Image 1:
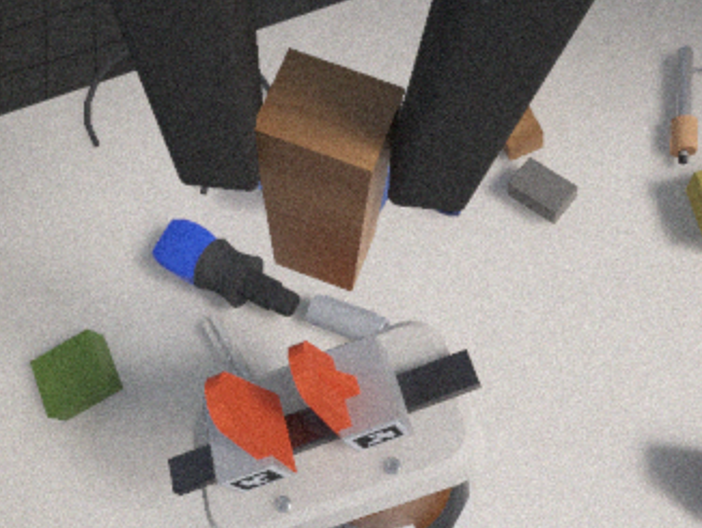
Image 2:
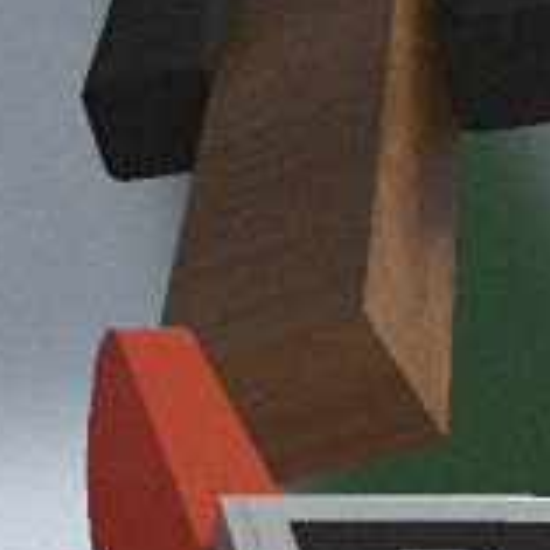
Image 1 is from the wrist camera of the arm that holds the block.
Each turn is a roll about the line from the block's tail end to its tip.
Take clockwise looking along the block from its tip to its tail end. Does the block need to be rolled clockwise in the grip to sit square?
yes
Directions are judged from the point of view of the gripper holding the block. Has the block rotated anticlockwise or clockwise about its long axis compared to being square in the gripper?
clockwise
